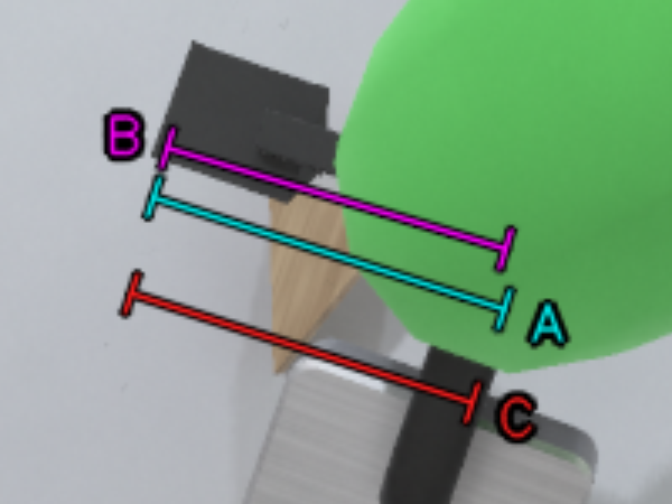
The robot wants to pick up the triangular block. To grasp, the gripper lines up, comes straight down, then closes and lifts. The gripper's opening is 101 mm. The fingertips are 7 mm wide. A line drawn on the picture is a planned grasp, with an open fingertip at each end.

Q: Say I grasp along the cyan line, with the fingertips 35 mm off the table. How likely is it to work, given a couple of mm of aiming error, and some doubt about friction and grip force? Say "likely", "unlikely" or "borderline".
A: unlikely
